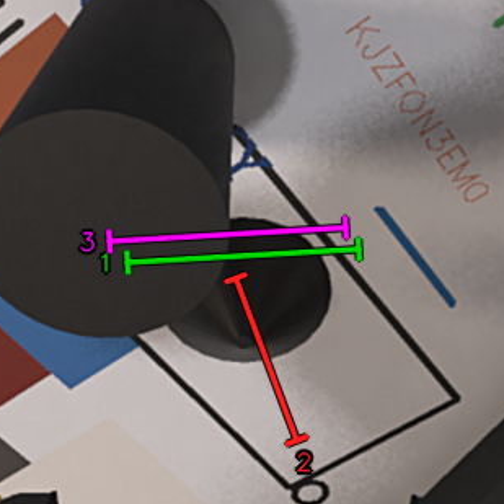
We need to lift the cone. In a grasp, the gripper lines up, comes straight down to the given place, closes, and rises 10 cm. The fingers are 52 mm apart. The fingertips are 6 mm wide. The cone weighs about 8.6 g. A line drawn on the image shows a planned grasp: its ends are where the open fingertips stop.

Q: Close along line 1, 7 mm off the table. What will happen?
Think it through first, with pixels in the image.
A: Open fingertips: (127, 262) and (358, 249)
Way in: clear.
The fingers overlap it by 1 mm from their tips.
They meet a corner or a slope.
That's too steep for friction to hold.
Answer: It slips out as the fingers close.
